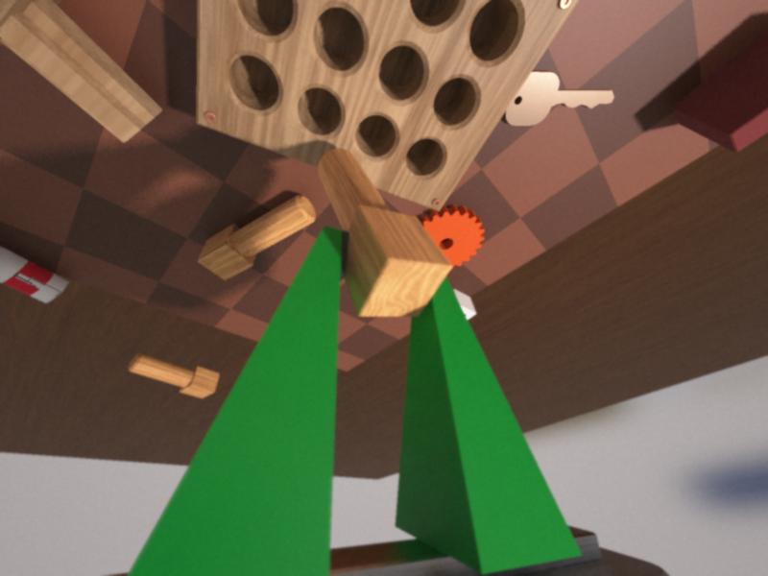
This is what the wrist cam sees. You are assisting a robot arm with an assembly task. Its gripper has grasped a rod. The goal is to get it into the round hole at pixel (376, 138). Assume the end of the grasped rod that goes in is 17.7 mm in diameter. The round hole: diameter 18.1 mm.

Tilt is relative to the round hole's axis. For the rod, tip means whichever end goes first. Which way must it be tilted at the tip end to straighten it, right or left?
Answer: right
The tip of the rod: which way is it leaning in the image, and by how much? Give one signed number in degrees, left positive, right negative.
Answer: 14.1°
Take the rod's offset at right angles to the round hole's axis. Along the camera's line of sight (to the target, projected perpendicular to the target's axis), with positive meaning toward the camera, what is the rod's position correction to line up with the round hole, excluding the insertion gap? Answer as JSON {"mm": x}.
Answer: {"mm": 6.9}
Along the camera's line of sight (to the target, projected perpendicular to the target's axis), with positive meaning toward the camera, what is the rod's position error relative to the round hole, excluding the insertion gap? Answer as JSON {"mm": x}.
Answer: {"mm": -6.9}
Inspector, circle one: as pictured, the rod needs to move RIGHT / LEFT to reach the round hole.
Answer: Right
